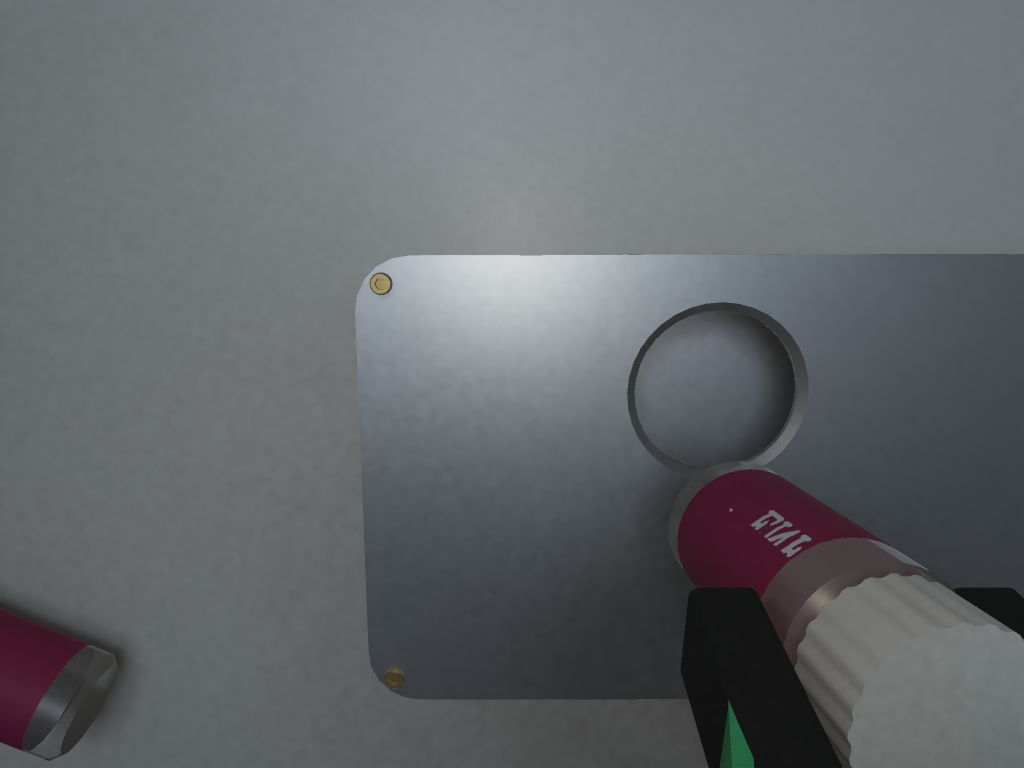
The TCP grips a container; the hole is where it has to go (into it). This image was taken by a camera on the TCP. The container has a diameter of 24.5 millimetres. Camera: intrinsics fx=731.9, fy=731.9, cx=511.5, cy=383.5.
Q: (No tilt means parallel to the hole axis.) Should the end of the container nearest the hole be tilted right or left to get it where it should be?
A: right

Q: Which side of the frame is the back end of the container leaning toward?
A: Right

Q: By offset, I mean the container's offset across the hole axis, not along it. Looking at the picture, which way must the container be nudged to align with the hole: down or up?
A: Up

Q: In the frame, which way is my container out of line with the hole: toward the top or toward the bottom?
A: bottom

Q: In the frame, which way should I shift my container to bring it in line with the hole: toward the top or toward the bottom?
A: top

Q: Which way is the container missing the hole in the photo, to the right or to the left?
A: It's missing it to the left.

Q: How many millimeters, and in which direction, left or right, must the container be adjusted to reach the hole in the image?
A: 1.6 mm, right

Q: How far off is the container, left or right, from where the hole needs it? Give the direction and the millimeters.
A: 1.6 mm left
